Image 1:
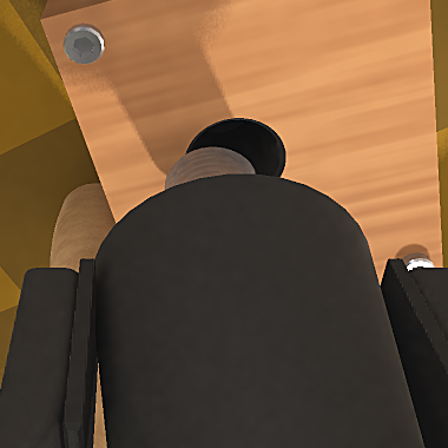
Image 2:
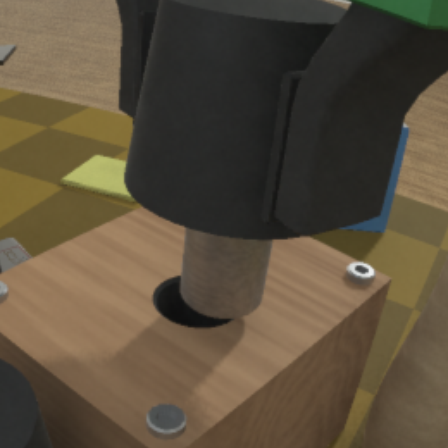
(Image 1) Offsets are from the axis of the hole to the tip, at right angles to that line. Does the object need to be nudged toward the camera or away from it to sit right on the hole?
Toward it

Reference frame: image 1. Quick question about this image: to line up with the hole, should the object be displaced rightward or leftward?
It should be displaced rightward.
